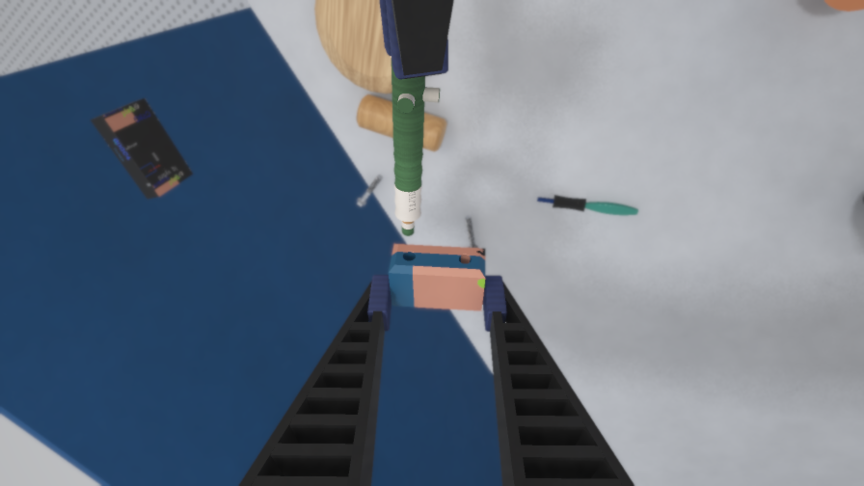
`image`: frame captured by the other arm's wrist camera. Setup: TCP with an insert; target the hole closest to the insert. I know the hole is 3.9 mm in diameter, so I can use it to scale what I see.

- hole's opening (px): (409, 255)
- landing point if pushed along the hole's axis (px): (409, 258)
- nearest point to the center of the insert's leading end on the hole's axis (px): (407, 228)
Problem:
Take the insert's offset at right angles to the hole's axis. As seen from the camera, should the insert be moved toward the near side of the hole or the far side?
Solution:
far
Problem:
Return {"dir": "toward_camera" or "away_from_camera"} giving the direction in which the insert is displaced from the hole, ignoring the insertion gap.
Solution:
{"dir": "toward_camera"}
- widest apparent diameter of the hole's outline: 13 px
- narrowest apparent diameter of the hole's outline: 9 px
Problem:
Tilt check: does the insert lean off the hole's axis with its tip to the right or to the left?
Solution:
left
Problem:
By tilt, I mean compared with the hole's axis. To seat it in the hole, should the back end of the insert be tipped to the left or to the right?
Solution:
left
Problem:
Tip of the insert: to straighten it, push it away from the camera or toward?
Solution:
Toward
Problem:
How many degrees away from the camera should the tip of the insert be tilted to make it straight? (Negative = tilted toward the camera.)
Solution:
-2.2°
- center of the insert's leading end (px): (408, 231)
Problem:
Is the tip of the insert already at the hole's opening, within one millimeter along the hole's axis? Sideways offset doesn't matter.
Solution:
no
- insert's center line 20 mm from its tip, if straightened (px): (404, 175)
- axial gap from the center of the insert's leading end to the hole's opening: 11.4 mm
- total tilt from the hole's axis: 3.4°
